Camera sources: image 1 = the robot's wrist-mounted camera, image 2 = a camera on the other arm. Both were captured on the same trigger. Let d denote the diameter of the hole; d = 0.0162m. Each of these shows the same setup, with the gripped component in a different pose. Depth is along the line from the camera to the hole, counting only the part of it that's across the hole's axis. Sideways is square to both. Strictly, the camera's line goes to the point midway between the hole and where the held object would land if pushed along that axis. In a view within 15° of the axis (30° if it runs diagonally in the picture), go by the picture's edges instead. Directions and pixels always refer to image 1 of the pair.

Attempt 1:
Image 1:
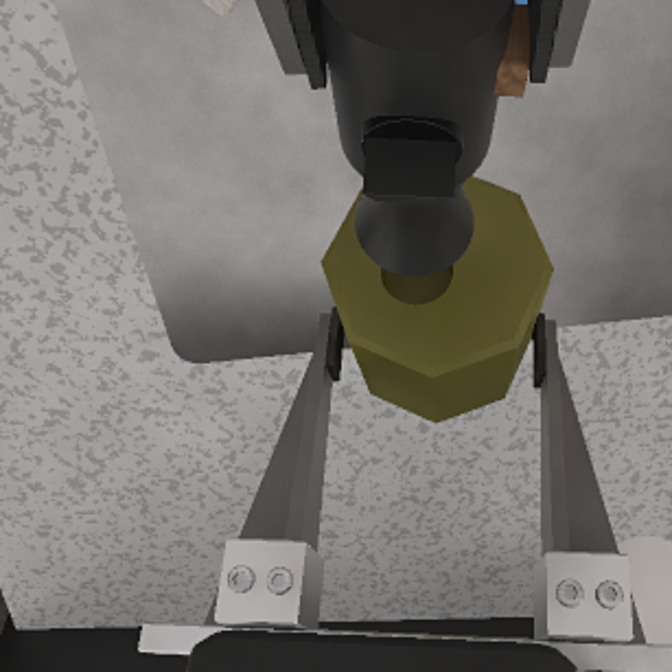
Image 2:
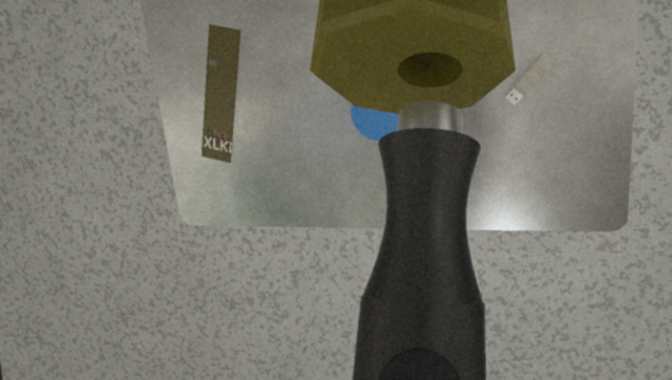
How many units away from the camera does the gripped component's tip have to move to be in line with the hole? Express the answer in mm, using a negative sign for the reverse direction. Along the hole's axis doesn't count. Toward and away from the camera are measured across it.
-2.1

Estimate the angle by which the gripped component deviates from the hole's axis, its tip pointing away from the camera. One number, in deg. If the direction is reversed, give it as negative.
0

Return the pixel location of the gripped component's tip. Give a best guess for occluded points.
x=414, y=240

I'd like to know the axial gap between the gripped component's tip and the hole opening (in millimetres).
10.8 mm

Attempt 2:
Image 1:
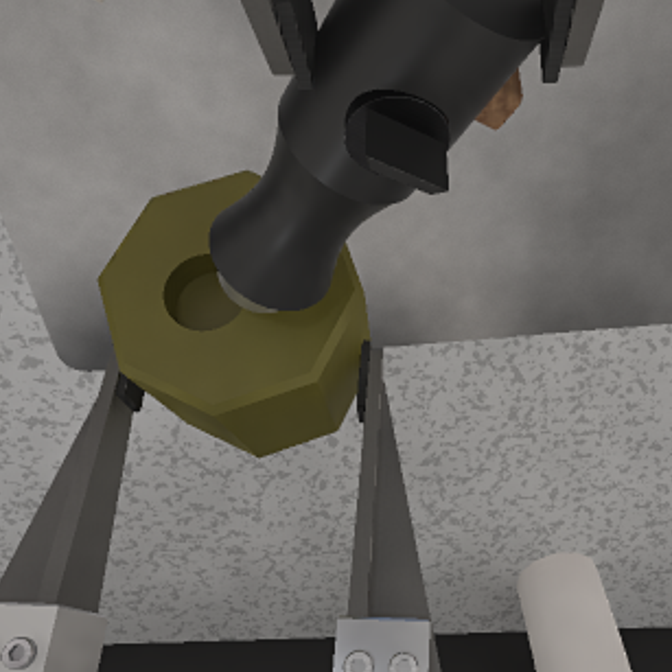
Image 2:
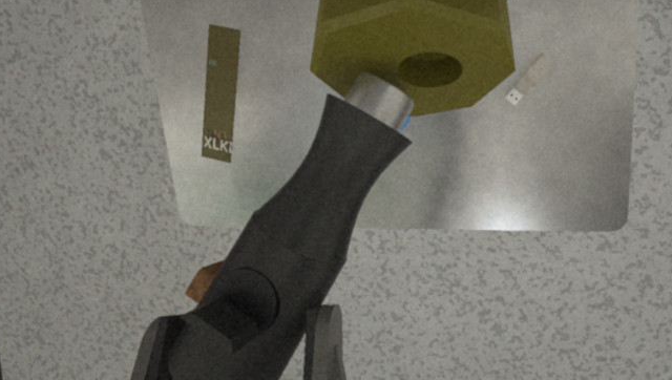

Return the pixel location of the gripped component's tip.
x=255, y=280

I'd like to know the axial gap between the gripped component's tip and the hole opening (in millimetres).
4.1 mm

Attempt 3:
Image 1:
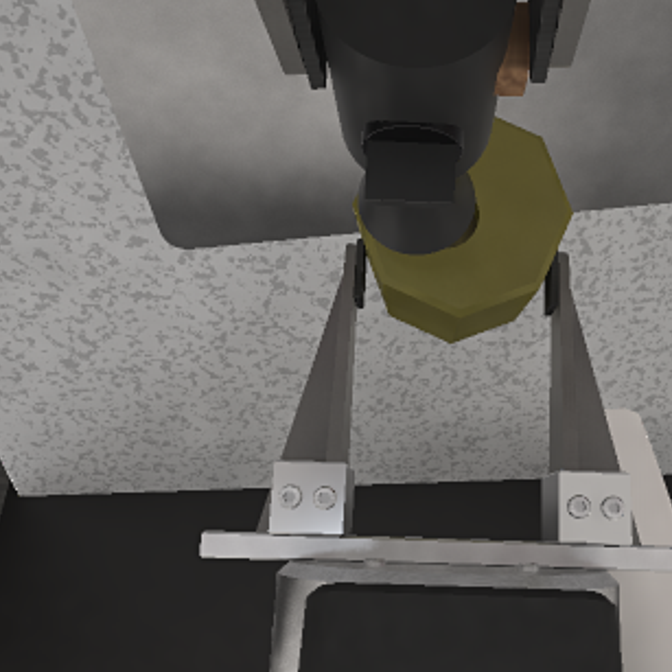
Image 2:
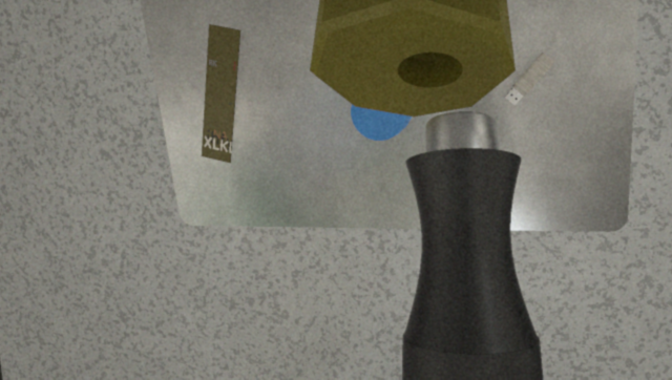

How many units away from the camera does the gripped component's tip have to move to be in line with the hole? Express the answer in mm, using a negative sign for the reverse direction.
5.7

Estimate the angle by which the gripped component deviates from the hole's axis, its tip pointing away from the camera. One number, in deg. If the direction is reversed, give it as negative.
-5

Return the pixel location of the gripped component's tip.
x=416, y=215

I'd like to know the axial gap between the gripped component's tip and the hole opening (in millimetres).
16.6 mm

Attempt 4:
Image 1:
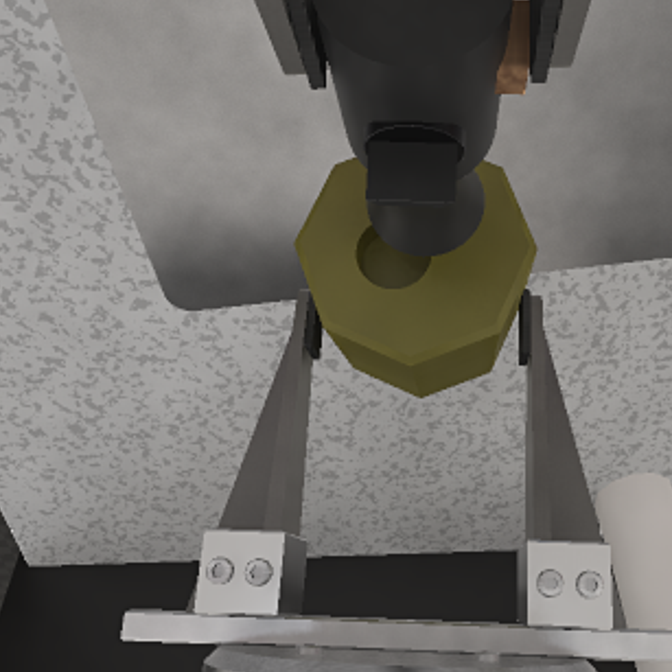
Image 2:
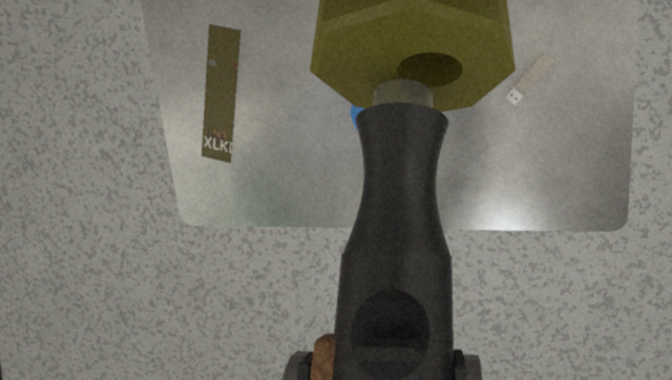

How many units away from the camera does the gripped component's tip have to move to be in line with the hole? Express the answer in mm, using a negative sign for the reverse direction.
-5.7

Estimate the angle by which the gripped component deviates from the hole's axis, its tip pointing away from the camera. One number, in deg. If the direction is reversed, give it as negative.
0

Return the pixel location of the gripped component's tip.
x=426, y=217

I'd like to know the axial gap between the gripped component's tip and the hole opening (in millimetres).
2.2 mm

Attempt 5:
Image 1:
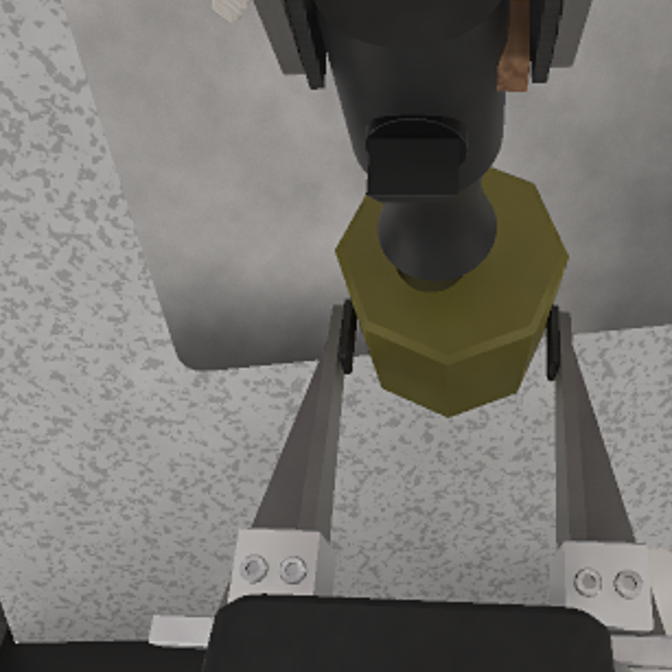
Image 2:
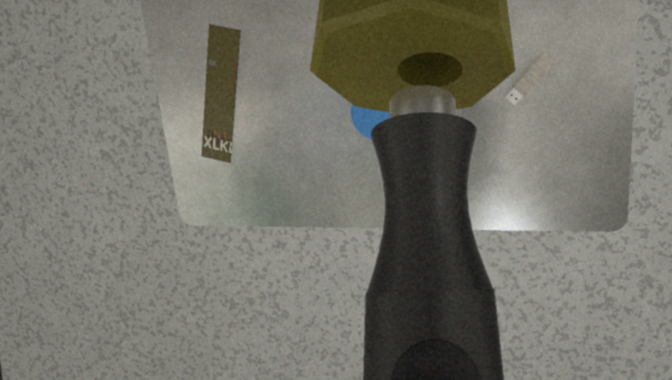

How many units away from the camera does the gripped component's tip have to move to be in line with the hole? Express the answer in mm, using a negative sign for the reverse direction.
1.7

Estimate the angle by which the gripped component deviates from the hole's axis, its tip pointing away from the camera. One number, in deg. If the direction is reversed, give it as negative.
0

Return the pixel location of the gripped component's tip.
x=439, y=246

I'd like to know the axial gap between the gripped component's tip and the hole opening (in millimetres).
9.1 mm

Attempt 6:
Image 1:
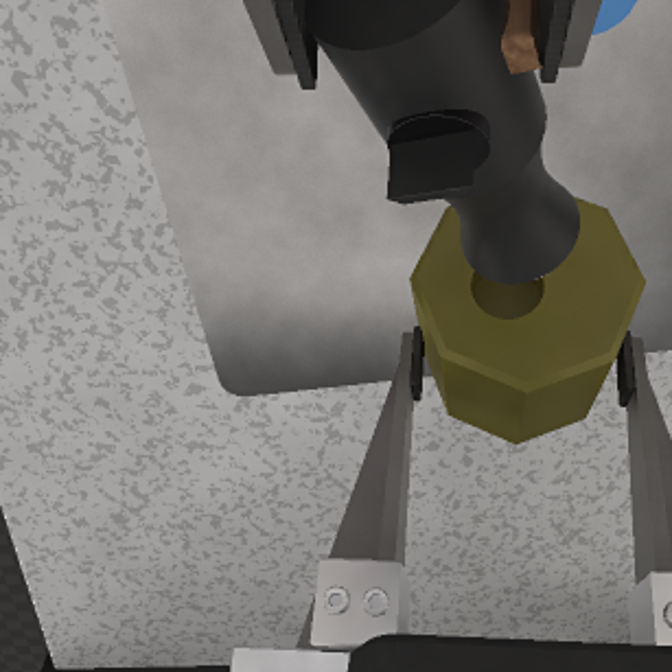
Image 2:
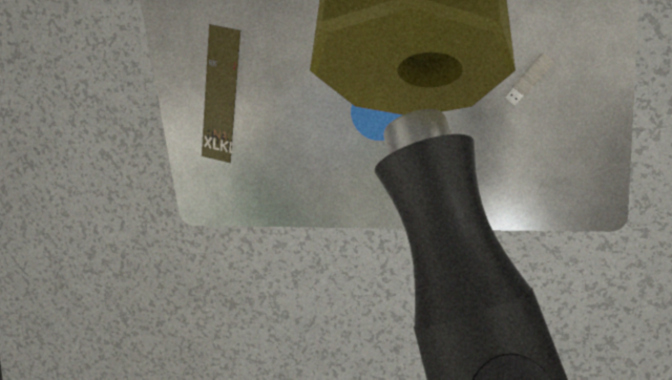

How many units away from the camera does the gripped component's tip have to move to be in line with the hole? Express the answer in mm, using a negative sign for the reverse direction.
-2.1

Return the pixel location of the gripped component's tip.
x=529, y=249

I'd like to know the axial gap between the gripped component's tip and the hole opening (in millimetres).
13.7 mm
